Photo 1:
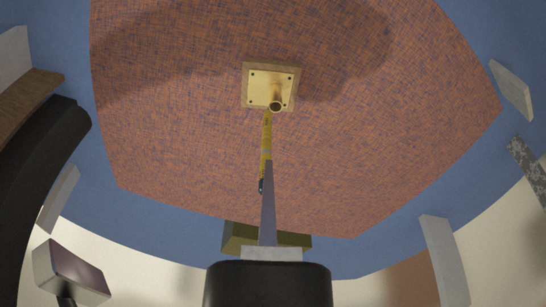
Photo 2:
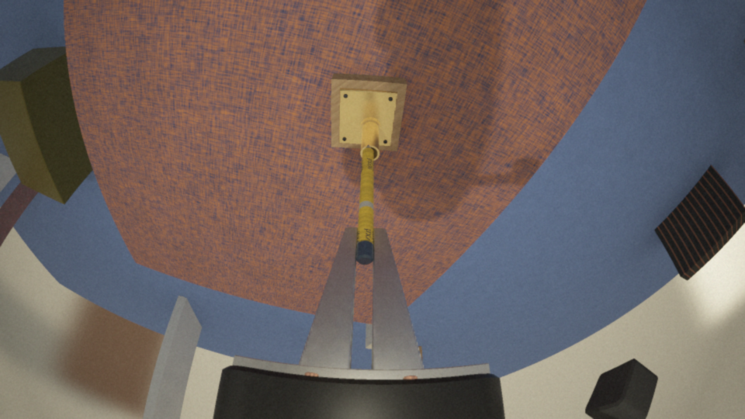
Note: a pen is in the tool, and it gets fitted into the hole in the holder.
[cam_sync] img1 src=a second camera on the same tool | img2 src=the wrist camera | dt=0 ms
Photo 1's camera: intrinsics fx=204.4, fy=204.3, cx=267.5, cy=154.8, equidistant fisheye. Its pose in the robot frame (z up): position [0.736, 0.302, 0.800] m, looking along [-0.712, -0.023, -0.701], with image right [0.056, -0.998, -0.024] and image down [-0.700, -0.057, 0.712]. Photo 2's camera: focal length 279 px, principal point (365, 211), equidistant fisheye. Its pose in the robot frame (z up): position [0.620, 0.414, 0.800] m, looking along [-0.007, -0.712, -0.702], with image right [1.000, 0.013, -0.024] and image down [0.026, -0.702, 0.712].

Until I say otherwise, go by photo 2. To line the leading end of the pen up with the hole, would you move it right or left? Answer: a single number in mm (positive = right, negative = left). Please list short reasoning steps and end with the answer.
Leading end at (368, 145), hole at (369, 153)
Gap along the axis ≈ 0.2 mm
Pushed straight in, it lands at (368, 145)
Its miss has a component of 1.9 px left
Scale that way ≈ 1.27 px/mm
Offset = 1.9 / 1.27 = 1.5 mm
Final answer: 1.5
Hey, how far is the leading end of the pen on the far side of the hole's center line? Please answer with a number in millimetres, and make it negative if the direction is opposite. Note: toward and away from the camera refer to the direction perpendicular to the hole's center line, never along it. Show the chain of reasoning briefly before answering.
Photo 2: leading end at (368, 145), hole at (369, 153)
Photo 1: leading end at (268, 107), hole at (275, 106)
Let g be the gap along the axis, d the offset away from photo 2's camera, and s the offset to the right in photo 2
s ≈ -1.5 mm
In photo 2 it looks -6.6 mm out along the axis: 0.55 g + 0.83 d = -6.6
In photo 1 it looks -8.1 mm across the axis (right is positive): 1.0 d + 0.09 s = -8.1
Solving: g = 0.0 mm, d = -8.0 mm
Final answer: -8.0
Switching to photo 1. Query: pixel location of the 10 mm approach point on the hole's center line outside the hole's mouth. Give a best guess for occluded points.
(275, 112)
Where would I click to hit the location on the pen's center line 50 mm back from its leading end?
(266, 138)
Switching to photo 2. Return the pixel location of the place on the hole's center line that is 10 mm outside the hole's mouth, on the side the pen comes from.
(369, 160)
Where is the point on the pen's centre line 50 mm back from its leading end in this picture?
(367, 186)
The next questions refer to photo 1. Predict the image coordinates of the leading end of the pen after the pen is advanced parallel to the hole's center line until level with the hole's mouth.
(268, 107)
